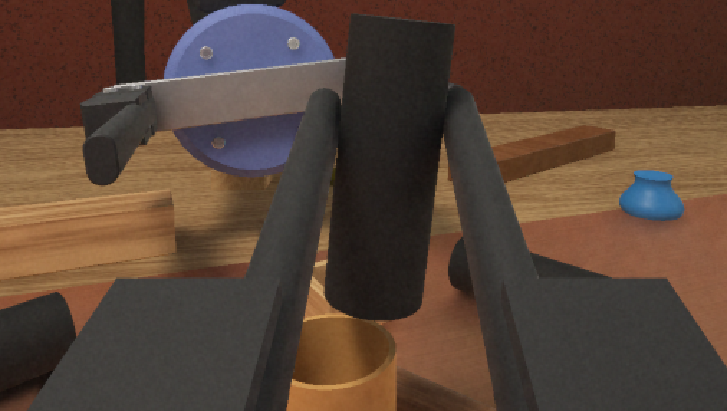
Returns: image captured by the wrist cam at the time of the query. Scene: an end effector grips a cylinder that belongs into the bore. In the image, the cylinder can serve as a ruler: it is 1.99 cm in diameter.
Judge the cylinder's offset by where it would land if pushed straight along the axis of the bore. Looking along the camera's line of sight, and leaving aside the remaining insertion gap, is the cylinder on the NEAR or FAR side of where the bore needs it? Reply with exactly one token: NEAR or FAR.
FAR
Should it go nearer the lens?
Yes
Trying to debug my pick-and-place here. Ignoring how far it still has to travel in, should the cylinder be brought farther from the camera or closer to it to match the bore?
Closer
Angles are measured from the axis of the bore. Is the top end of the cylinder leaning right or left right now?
Right
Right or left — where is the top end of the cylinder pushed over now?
It is pushed over to the right.
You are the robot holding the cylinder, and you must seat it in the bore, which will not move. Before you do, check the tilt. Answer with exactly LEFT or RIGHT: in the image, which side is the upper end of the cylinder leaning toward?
RIGHT
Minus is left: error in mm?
8 mm
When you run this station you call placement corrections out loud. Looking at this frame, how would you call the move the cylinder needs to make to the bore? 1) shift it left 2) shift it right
1
